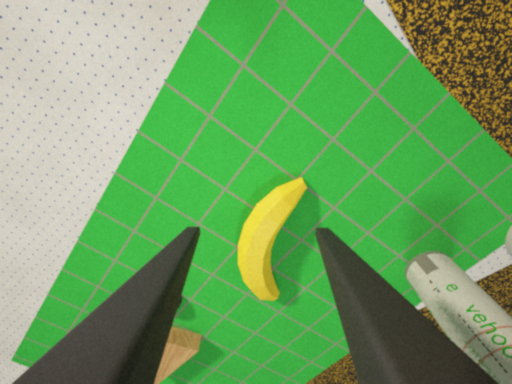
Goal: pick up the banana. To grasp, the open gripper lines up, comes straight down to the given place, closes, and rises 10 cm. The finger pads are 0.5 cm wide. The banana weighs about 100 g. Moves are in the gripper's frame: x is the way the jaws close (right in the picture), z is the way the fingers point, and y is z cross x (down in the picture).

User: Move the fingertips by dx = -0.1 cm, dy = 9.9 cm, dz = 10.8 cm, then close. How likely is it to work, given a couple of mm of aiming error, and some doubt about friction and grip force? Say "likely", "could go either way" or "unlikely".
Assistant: could go either way

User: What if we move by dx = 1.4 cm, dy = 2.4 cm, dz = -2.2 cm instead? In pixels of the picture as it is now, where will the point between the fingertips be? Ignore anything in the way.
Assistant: (287, 302)
